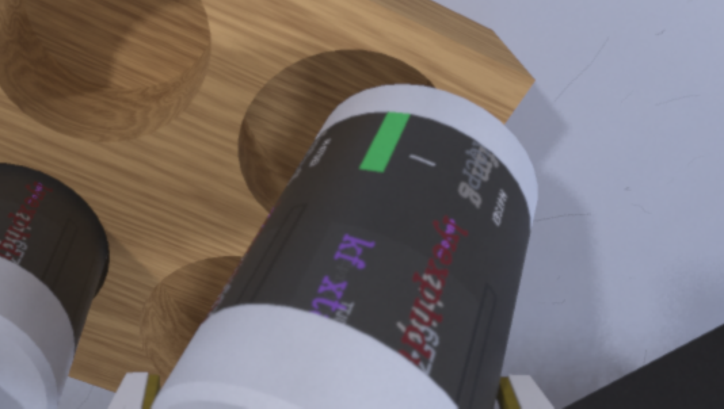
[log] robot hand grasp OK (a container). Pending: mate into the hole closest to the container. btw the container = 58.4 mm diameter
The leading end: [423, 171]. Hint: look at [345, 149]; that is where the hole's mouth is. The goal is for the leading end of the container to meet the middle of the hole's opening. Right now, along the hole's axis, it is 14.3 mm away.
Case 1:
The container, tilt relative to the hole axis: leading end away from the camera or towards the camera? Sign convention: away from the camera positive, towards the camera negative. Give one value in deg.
-4

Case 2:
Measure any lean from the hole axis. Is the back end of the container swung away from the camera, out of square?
Yes

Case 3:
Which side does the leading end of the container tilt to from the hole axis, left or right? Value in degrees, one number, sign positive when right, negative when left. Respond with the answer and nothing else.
+27
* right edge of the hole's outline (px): [452, 120]
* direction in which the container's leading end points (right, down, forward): [0.42, -0.54, 0.73]
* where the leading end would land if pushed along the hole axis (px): [413, 145]
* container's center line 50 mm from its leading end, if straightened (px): [472, 299]
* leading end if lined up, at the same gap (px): [351, 175]
